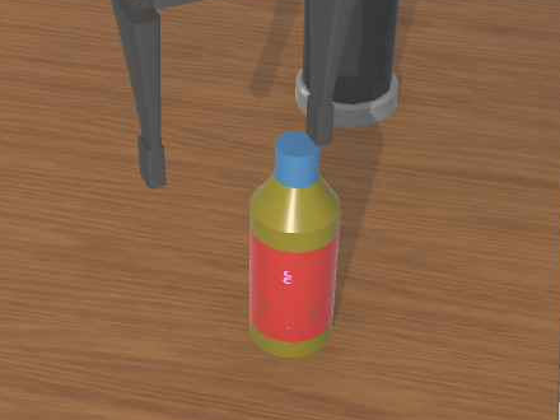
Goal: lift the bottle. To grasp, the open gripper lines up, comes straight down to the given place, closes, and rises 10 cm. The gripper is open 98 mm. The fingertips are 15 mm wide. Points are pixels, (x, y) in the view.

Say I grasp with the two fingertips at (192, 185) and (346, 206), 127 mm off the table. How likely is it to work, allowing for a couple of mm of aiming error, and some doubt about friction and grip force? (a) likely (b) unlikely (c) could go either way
c
